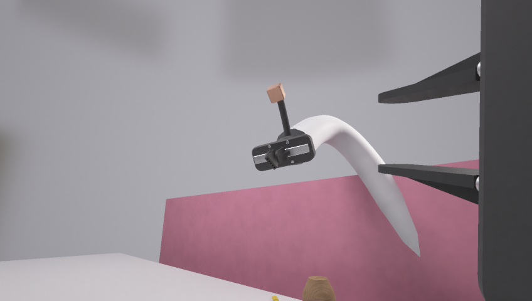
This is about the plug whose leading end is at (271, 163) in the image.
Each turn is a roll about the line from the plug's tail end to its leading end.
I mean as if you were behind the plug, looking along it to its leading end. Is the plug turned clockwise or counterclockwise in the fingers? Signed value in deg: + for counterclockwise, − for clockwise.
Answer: -18
